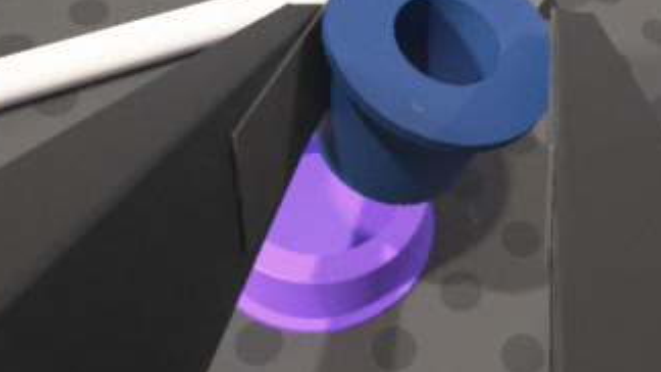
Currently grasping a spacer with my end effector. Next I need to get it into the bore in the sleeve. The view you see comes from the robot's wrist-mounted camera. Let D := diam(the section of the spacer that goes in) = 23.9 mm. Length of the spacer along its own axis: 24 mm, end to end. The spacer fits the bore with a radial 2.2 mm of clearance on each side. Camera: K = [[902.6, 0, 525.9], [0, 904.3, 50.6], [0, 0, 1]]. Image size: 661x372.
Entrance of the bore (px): (322, 180)
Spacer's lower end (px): (392, 134)
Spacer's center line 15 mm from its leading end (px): (424, 78)
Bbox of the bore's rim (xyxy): [236, 113, 403, 254]
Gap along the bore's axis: 24.9 mm
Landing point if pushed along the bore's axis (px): (382, 214)
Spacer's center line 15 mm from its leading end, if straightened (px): (400, 73)

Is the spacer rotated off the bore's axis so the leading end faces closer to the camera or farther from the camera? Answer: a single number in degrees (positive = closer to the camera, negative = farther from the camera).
-1

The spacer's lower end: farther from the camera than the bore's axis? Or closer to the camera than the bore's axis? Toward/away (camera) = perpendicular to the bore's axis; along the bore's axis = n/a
Closer

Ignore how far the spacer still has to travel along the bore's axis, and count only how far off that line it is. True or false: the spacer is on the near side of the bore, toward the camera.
True

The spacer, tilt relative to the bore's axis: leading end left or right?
Left

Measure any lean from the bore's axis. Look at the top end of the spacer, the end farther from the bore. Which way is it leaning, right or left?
Right
